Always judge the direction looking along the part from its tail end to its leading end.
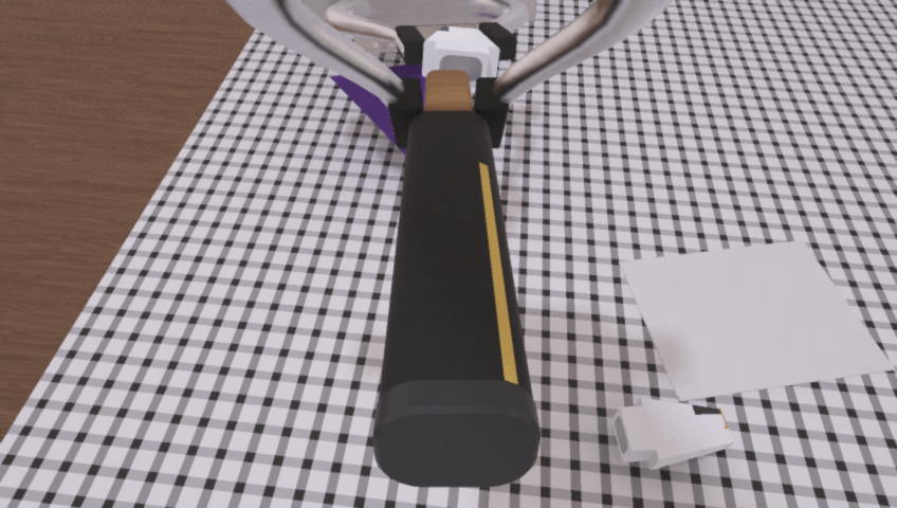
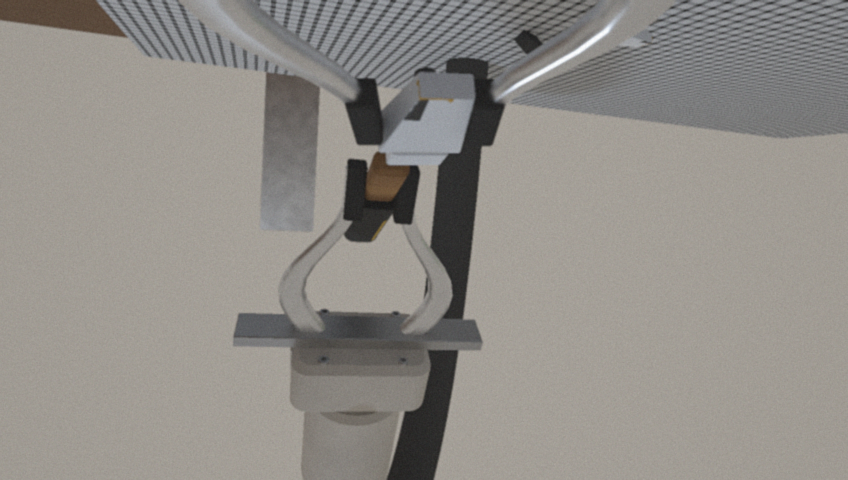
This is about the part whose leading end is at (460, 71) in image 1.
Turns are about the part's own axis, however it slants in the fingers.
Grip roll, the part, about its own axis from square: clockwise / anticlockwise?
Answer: anticlockwise
